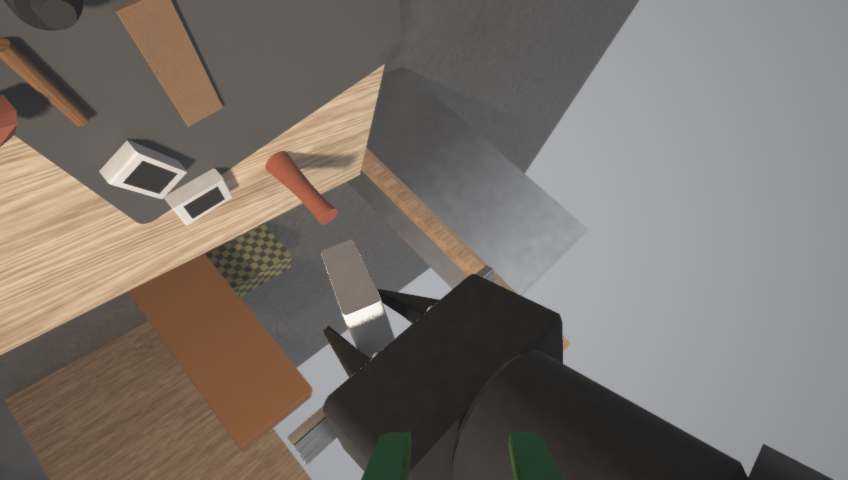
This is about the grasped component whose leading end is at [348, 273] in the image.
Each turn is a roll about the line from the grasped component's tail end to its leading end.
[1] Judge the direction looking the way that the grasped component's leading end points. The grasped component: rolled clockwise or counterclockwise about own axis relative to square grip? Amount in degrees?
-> counterclockwise, 23°
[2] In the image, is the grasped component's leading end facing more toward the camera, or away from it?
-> toward
